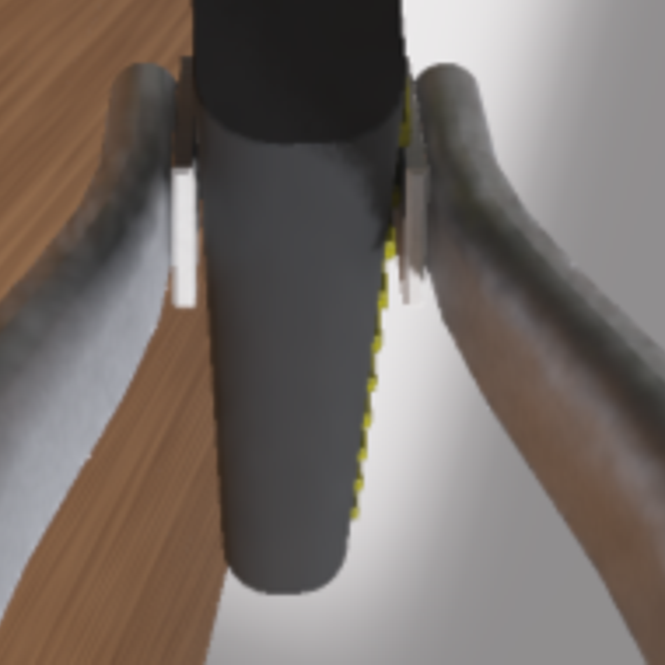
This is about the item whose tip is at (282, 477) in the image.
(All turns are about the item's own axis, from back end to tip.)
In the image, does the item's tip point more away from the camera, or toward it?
away
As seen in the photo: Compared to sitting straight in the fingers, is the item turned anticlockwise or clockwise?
anticlockwise
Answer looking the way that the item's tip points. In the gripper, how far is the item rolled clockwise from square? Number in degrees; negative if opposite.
-2
